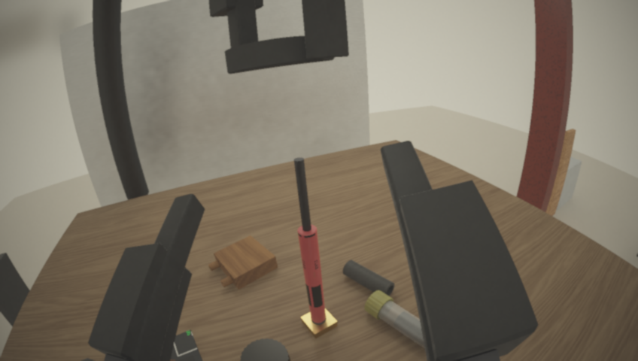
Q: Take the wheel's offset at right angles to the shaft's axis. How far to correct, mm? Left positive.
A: -3.9 mm
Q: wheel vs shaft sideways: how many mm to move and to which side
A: 3.9 mm, right
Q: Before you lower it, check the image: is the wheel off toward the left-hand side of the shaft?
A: Yes
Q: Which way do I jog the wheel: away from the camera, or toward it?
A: away
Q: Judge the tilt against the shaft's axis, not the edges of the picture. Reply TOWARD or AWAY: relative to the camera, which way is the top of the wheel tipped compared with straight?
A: AWAY
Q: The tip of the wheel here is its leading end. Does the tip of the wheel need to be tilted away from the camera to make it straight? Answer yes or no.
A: yes
